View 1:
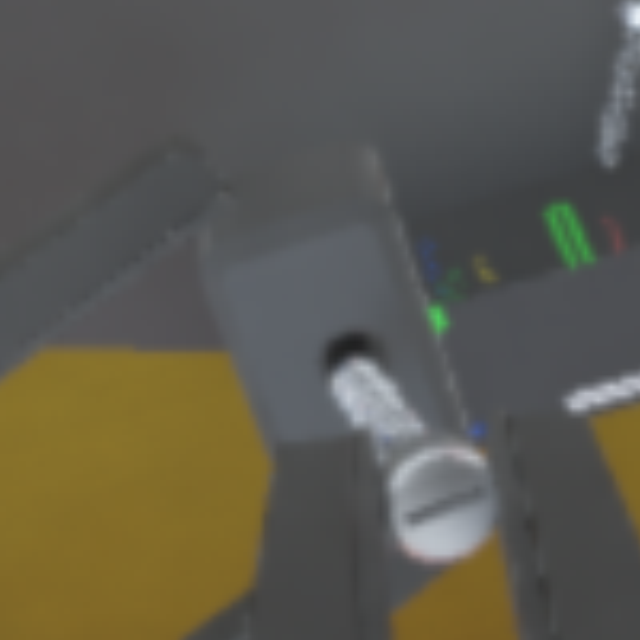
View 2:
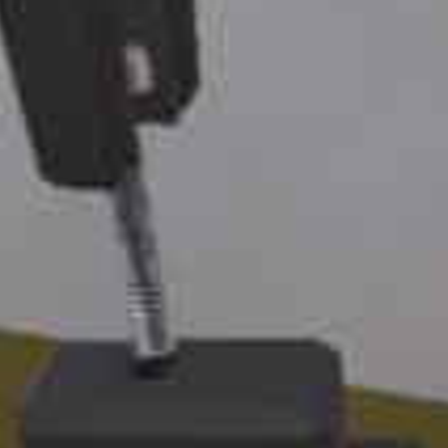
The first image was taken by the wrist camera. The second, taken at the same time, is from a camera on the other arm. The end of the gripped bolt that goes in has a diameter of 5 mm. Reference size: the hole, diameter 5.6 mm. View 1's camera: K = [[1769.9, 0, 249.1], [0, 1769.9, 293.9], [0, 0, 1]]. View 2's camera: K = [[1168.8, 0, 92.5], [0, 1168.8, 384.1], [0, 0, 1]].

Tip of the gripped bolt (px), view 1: [357, 381]
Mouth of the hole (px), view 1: [354, 360]
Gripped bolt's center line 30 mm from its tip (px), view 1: [428, 483]
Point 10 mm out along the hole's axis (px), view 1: [361, 400]
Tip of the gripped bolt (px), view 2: [155, 349]
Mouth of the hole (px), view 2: [148, 364]
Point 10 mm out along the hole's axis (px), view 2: [136, 293]
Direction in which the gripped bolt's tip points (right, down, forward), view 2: [0.18, 0.91, 0.37]
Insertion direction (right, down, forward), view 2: [0.17, 0.84, 0.52]
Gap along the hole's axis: 2.3 mm
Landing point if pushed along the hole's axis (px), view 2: [158, 365]
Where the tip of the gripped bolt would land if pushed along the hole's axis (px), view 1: [356, 372]
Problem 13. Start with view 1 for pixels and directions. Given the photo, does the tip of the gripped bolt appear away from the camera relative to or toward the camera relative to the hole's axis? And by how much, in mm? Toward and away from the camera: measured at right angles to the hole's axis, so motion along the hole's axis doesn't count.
Away, 1.3 mm
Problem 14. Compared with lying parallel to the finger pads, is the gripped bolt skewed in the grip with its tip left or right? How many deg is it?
Left, 11.0°
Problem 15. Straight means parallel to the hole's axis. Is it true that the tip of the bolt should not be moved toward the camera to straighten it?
No
